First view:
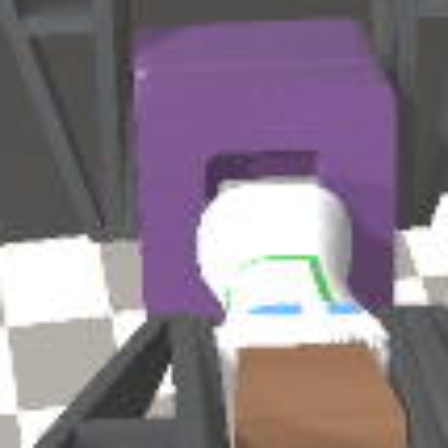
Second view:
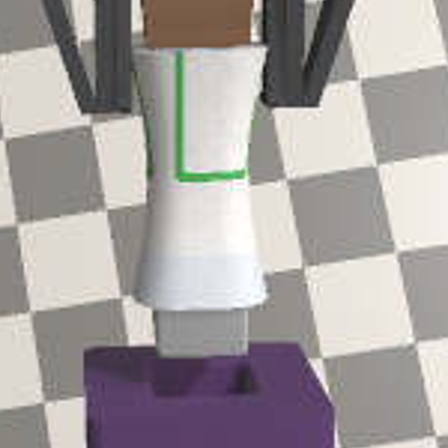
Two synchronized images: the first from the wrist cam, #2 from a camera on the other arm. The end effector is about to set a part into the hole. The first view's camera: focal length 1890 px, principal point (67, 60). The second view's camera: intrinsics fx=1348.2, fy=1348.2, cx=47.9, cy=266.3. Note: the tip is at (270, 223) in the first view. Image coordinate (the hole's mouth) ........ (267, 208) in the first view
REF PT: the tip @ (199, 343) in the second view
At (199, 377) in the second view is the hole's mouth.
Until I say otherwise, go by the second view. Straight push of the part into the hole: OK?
Yes. It's lined up and straight, so guide it straight in.
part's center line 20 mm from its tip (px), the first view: (289, 310)
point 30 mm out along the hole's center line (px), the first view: (295, 340)
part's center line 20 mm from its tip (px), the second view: (197, 161)
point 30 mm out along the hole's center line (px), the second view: (197, 103)
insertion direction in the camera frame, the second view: [0.04, 0.97, 0.24]
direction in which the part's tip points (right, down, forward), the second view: [0.04, 0.97, 0.24]
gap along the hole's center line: 4 mm
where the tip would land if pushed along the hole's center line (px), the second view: (199, 377)
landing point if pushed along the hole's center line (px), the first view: (267, 208)

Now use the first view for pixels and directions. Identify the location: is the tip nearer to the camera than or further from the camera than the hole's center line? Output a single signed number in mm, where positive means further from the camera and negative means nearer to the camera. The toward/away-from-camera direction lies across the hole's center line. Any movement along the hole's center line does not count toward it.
0
